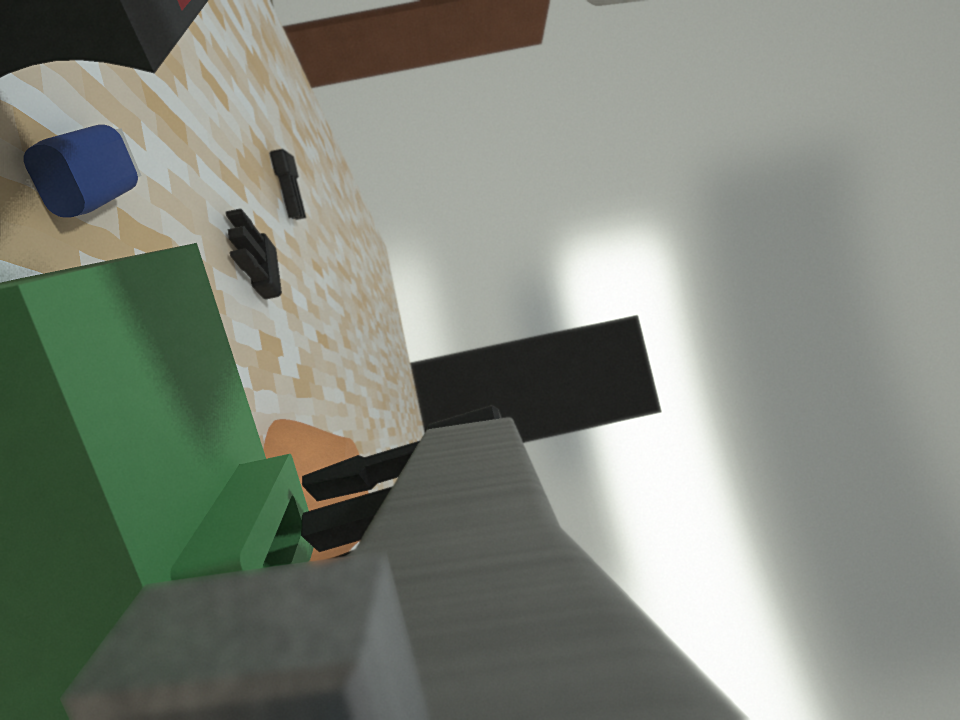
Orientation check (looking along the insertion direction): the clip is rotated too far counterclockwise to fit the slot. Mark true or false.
True

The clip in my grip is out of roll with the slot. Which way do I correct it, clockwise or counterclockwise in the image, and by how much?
Clockwise, by 31°.

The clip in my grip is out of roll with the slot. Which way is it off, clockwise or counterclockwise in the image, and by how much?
Counterclockwise, by 31°.

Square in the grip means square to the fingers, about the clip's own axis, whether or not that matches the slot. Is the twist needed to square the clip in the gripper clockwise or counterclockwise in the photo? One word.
clockwise

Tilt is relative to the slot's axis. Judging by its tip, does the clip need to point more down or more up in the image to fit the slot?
up

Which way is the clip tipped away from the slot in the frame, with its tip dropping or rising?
dropping

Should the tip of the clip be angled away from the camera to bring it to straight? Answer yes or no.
no

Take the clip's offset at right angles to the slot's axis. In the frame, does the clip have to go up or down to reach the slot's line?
It has to go down in the frame.

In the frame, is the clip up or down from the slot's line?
It's up from the line in the frame.

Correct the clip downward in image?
Yes

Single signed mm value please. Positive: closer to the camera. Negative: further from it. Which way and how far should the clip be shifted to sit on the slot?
2.3

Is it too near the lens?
No

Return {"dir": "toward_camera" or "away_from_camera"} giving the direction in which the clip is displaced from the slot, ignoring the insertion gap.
{"dir": "away_from_camera"}
